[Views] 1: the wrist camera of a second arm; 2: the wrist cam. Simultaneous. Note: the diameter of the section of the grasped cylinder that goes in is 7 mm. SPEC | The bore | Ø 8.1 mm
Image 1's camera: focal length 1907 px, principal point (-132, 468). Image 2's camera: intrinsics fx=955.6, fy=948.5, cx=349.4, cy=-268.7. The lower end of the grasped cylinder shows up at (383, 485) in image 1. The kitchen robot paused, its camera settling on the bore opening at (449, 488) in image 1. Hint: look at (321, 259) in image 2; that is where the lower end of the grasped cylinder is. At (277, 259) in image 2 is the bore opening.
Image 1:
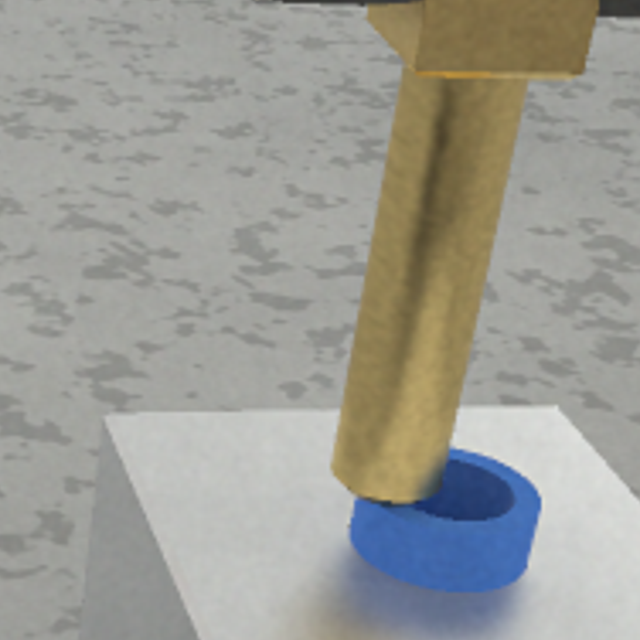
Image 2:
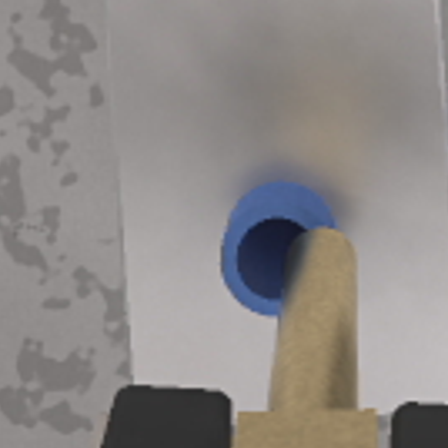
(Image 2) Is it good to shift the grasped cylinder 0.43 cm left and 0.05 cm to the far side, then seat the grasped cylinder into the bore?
Yes. It's already straight, so go ahead.
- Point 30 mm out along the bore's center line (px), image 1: (550, 29)
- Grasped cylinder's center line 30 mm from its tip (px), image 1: (475, 24)
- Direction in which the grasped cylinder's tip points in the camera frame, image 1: [-0.04, 0.87, 0.50]
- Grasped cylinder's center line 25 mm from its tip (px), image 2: (310, 440)
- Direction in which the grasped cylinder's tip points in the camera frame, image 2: [0.00, 0.03, 1.00]
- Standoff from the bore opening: 0.01 cm
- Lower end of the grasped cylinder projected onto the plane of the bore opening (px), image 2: (321, 258)
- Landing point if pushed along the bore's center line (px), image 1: (383, 487)
